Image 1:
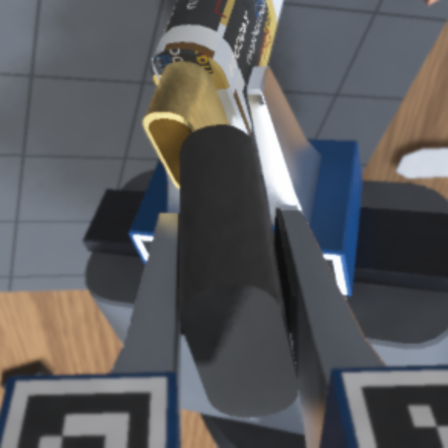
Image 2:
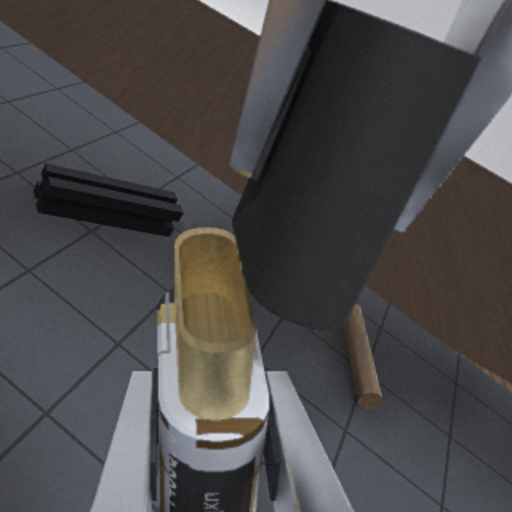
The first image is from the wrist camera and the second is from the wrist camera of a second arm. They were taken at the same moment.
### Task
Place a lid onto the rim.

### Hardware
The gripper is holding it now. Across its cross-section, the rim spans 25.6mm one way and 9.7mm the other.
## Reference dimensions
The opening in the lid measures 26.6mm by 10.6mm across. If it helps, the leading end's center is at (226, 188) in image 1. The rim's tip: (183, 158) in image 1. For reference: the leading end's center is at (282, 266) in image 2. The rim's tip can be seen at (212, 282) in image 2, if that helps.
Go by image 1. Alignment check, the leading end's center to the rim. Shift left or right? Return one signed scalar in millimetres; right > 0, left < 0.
-9.0
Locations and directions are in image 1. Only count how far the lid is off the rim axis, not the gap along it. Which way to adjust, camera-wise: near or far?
Far.
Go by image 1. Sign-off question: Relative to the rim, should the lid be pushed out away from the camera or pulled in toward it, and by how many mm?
Out away from the camera, 1.9 mm
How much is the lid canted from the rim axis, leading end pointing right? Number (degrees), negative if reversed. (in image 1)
-12
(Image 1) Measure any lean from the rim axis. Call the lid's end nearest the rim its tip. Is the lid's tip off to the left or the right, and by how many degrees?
The left, 12°
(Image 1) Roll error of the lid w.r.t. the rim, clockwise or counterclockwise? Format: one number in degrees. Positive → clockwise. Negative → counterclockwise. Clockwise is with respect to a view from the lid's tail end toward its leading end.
3
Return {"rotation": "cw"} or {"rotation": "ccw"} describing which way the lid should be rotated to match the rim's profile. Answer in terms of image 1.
{"rotation": "ccw"}
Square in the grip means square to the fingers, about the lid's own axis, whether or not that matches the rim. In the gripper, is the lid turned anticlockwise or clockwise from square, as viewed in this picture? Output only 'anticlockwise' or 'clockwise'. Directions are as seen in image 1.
anticlockwise
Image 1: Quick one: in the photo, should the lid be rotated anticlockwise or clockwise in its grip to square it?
It should be rotated clockwise in its grip.
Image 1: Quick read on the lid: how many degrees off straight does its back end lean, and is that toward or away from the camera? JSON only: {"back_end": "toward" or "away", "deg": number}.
{"back_end": "toward", "deg": 18}
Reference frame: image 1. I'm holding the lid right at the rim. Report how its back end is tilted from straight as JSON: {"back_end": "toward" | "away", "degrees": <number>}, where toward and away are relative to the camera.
{"back_end": "toward", "degrees": 18}
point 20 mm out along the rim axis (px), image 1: (151, 256)
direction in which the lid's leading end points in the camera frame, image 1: [-0.01, -0.51, 0.86]
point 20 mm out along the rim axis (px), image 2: (218, 155)
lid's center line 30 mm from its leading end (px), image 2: (383, 45)
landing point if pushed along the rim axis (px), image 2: (279, 292)
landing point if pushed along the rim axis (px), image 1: (232, 166)
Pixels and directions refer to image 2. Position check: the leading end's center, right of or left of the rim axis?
right
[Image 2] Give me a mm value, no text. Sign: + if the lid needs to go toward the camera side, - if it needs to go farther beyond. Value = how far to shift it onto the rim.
-0.6
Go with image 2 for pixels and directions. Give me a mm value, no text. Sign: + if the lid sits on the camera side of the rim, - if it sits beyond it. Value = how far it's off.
0.6
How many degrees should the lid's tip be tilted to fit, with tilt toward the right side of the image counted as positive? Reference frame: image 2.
17°
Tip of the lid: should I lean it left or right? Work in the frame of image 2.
Right.
